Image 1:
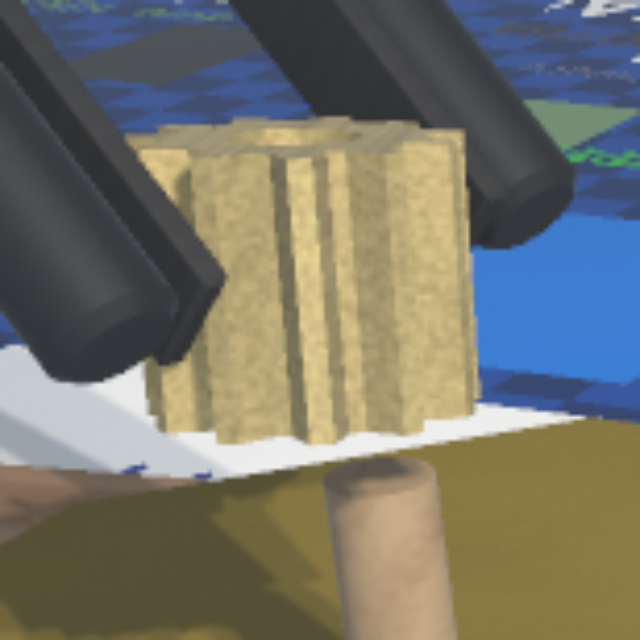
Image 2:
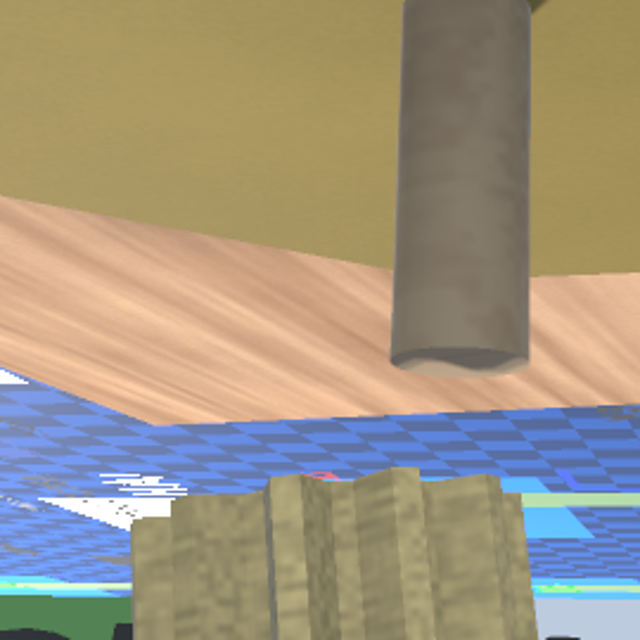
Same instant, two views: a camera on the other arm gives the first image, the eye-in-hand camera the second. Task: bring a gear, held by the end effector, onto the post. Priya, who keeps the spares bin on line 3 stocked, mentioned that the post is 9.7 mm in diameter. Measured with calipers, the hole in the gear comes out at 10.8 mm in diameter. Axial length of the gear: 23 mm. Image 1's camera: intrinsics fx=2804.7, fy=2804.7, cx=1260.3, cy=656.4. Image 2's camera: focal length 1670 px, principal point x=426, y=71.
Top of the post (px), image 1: x=379, y=476
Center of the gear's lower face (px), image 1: x=317, y=409
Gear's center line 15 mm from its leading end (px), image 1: x=302, y=232
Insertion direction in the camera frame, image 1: [-0.01, 0.90, 0.43]
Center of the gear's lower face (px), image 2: x=327, y=513
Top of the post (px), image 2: x=459, y=362
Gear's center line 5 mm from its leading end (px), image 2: x=332, y=588
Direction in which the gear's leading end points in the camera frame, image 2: [-0.10, -0.90, 0.43]
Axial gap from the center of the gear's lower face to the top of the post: 10 mm
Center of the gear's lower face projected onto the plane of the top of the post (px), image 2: x=334, y=371
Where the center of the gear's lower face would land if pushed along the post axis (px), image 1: x=333, y=517
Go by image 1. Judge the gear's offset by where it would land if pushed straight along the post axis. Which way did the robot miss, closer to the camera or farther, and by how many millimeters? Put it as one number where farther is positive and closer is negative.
-9 mm
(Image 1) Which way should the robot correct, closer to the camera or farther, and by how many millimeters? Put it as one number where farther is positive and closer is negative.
+9 mm
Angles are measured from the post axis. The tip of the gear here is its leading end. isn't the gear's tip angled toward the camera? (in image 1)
yes
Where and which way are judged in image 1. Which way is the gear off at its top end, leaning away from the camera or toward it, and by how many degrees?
Away from the camera, 7°
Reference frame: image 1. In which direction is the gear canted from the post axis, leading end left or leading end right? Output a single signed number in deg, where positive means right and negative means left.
-3
